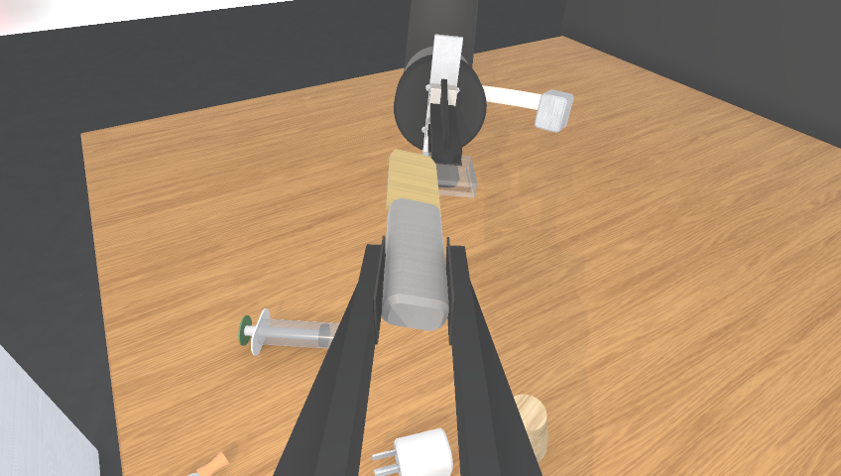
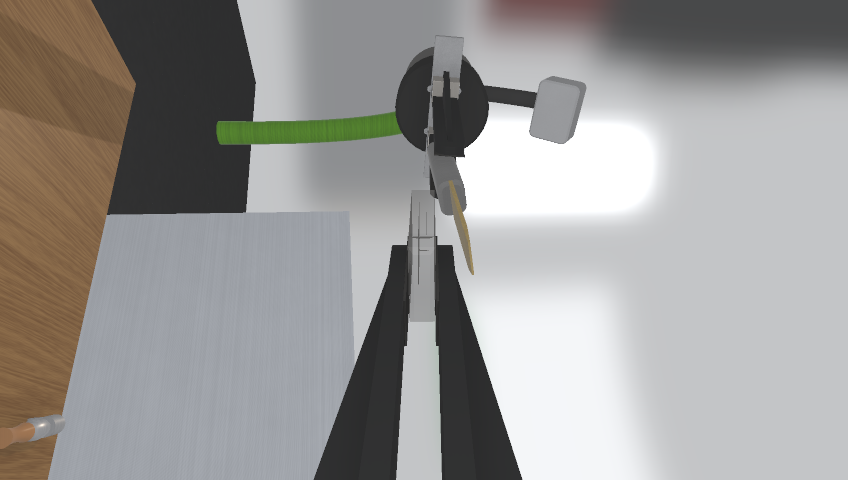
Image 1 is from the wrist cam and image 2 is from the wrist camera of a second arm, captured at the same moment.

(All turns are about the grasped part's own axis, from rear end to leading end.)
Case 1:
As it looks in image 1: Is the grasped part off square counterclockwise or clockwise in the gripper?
clockwise
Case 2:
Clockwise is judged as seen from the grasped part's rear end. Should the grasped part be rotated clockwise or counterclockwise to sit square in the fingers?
counterclockwise
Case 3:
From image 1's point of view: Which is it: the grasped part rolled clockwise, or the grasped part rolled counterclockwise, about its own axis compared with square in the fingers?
clockwise
